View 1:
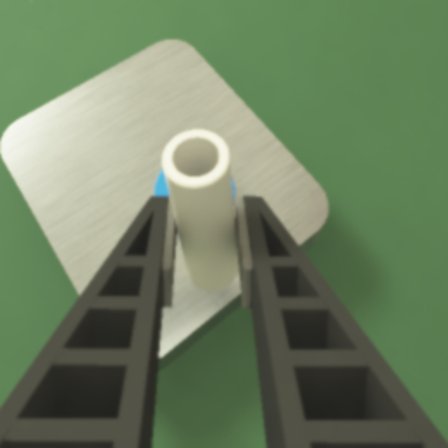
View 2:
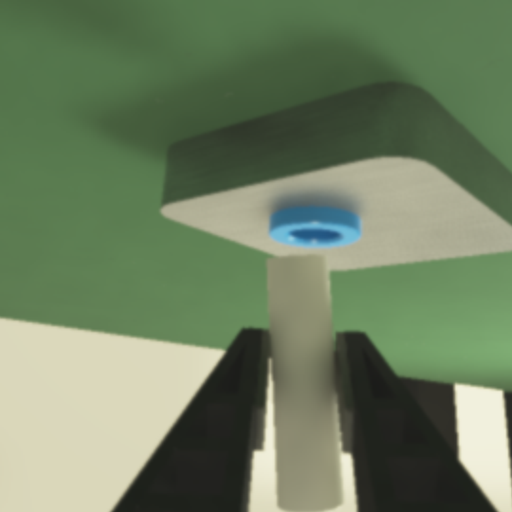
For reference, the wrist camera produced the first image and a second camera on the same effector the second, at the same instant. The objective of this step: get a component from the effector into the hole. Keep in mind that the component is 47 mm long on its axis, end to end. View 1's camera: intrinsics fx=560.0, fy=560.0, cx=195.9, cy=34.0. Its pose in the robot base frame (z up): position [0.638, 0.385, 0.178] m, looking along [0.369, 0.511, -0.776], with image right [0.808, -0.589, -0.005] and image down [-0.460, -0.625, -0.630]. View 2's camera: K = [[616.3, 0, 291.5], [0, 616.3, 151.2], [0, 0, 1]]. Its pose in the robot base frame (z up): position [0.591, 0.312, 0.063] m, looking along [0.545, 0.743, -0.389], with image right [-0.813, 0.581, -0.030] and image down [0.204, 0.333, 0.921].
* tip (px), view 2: (297, 258)
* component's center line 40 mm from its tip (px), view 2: (308, 463)
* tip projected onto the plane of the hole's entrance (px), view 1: (211, 278)
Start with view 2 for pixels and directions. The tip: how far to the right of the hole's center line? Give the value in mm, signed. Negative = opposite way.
-4
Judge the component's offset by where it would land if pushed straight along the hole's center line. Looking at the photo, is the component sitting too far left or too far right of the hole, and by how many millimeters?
Too far left, 4 mm
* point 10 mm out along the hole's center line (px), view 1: (194, 175)
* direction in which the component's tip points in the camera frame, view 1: [0.09, 0.72, 0.68]
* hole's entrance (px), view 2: (314, 236)
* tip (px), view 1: (212, 264)
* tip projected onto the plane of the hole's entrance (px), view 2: (298, 206)
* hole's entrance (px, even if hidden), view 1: (194, 189)
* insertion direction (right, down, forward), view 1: [0.00, 0.63, 0.78]
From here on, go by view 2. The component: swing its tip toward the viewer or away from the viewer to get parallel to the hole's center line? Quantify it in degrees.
away, 8°
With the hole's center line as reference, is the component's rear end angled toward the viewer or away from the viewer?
away
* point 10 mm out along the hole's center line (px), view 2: (313, 275)
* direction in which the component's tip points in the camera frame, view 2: [-0.05, -0.96, 0.26]
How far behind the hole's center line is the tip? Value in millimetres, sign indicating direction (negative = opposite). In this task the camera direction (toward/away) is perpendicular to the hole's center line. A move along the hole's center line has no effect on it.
-25
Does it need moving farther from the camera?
Yes.
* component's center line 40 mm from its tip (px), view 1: (199, 177)
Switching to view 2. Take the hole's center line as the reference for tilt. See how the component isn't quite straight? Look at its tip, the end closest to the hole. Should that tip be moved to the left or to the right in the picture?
Right
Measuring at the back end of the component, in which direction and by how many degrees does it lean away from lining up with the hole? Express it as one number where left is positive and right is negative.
-5°
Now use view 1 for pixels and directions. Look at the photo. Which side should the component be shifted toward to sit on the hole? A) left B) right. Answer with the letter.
A
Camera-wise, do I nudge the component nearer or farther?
farther
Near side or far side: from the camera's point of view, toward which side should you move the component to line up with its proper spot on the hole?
Far side
